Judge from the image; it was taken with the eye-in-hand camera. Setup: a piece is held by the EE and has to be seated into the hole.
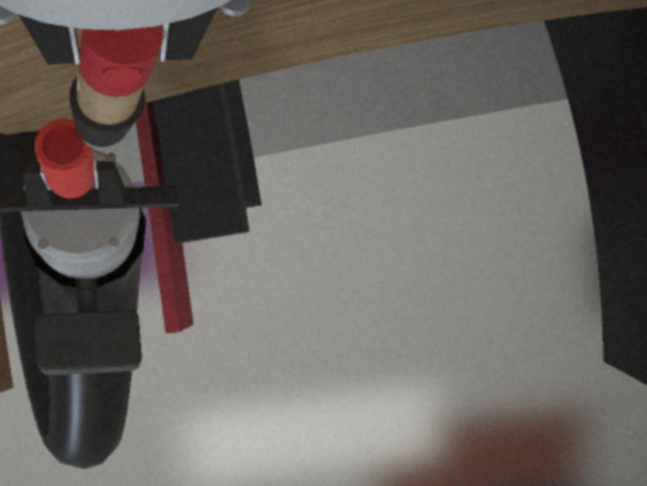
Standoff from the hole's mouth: 4 mm
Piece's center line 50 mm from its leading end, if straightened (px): (94, 60)
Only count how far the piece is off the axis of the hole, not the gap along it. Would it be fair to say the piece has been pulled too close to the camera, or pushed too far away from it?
pushed
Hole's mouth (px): (62, 144)
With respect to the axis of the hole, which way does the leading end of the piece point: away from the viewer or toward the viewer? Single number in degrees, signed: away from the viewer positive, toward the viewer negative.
1
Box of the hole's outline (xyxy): [42, 124, 83, 164]
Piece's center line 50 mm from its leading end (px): (115, 62)
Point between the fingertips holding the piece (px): (119, 55)
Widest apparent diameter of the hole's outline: 42 px
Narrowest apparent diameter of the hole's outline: 39 px
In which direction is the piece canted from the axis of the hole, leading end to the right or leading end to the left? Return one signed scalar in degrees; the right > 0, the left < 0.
-6
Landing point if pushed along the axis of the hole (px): (99, 135)
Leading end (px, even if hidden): (99, 131)
